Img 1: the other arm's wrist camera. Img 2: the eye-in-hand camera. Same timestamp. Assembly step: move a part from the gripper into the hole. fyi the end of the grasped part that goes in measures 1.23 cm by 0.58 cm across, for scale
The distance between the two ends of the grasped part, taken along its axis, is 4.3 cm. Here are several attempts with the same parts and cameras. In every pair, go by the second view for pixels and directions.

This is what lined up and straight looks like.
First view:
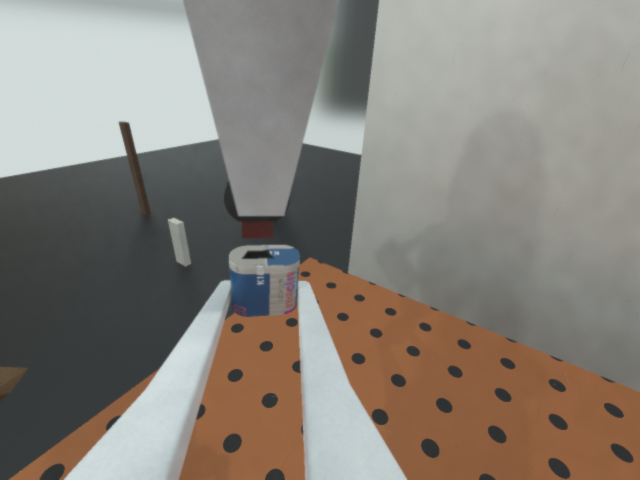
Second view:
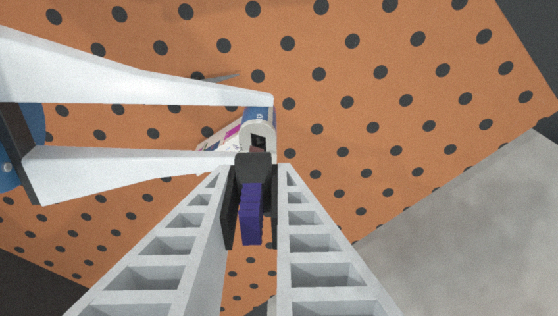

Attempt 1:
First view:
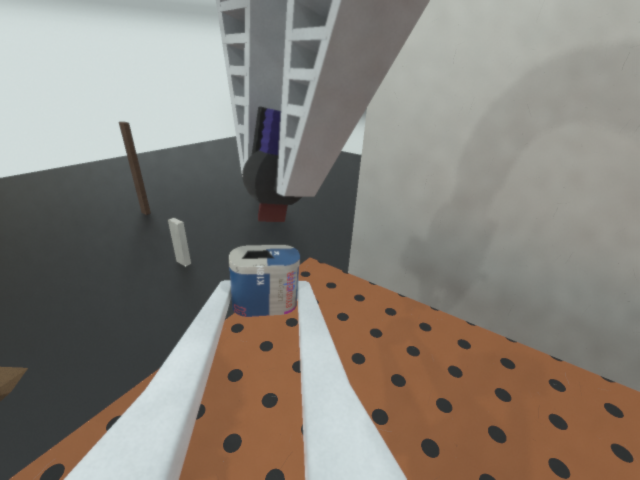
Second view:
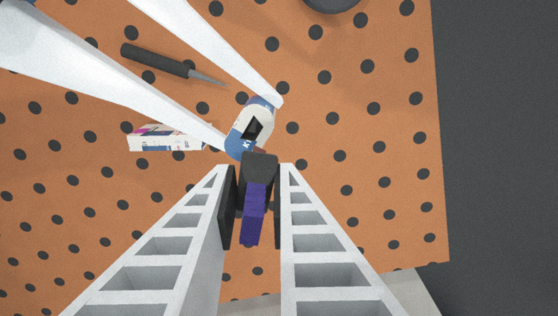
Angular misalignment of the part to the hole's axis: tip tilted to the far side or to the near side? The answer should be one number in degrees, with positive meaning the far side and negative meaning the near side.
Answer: -11
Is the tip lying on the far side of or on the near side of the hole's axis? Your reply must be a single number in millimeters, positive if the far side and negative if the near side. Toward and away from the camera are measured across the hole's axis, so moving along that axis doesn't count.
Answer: +6
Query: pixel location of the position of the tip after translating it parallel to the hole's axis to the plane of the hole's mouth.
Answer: [260, 146]
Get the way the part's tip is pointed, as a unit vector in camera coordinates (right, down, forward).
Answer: [0.00, -0.56, 0.83]

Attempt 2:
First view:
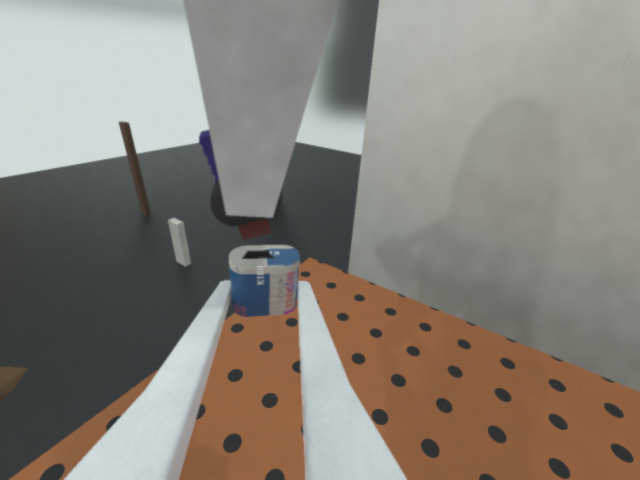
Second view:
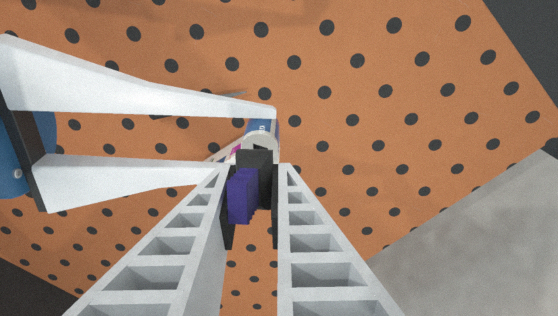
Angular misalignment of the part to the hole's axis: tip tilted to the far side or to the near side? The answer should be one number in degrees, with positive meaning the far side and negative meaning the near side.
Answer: +15
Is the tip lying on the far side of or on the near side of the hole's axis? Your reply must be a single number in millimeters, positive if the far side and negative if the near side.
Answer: 0
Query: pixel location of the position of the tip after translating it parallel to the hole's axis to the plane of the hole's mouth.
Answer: [265, 156]
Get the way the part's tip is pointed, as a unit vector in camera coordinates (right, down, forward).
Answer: [0.15, -0.24, 0.96]

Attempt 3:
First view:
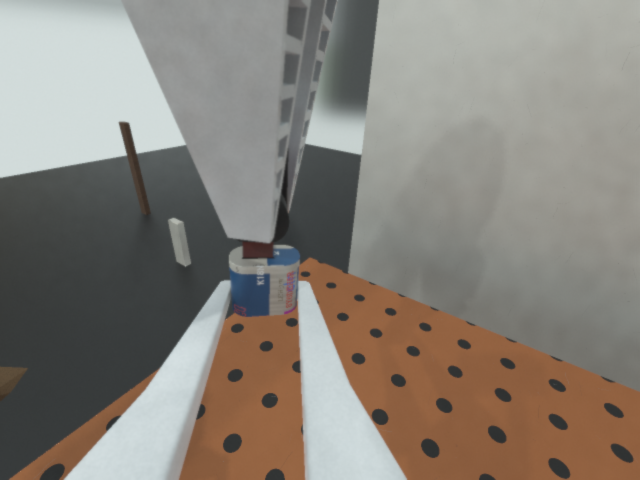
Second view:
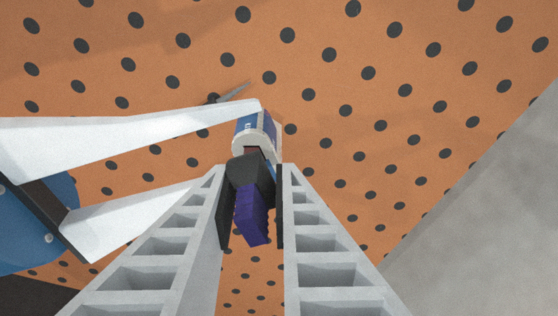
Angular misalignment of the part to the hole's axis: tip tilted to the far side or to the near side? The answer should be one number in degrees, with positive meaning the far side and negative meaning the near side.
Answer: -1
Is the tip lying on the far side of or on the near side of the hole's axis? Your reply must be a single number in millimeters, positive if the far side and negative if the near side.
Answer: 0
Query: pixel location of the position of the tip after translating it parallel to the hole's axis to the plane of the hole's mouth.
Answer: [256, 155]
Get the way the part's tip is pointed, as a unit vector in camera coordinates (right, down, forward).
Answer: [-0.02, -0.58, 0.81]

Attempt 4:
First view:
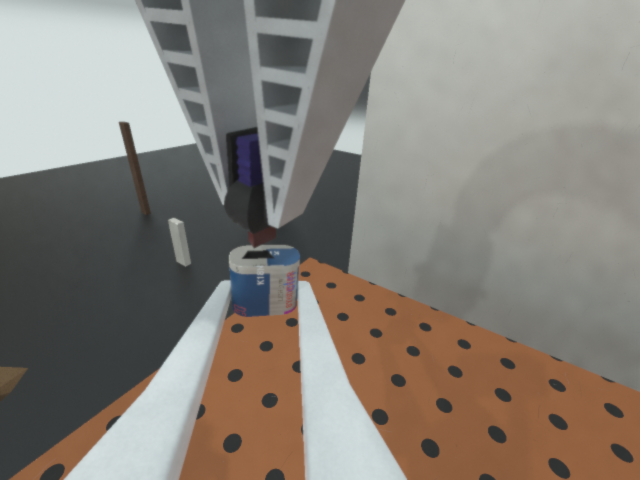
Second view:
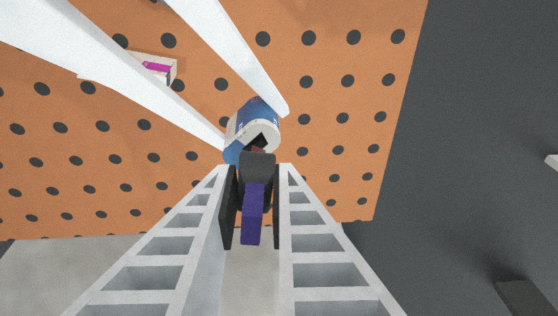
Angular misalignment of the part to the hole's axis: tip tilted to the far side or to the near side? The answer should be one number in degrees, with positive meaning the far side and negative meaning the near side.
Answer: +3
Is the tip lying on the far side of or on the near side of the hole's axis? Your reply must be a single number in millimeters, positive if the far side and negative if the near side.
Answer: +2
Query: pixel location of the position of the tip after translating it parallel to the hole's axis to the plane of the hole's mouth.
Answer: [258, 149]
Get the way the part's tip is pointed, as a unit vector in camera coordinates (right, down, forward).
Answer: [0.00, -0.56, 0.83]

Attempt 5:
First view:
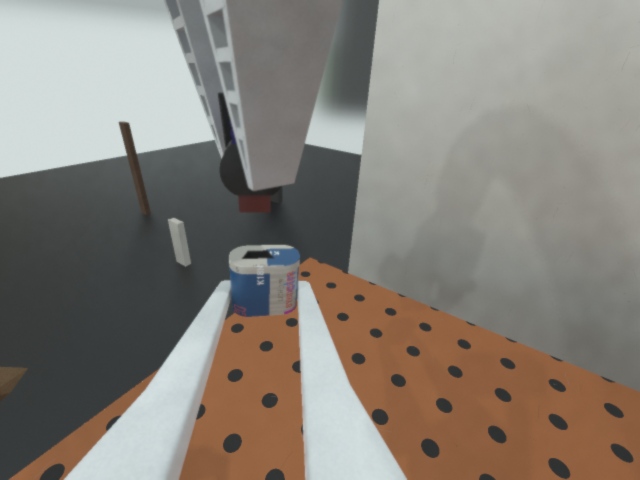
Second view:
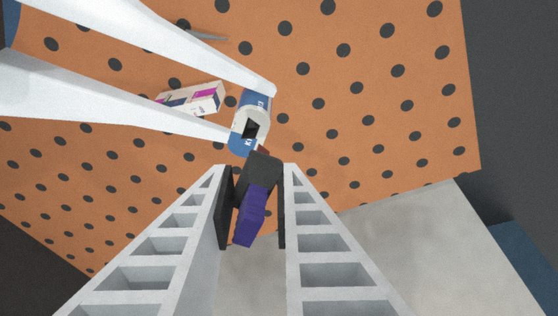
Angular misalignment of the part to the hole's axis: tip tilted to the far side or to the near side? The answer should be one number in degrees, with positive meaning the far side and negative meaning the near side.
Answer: +2
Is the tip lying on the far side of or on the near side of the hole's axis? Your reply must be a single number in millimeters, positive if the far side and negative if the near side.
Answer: 0
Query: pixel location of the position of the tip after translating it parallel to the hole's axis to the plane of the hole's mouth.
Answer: [263, 132]
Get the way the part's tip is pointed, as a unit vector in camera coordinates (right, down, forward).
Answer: [0.05, -0.59, 0.81]
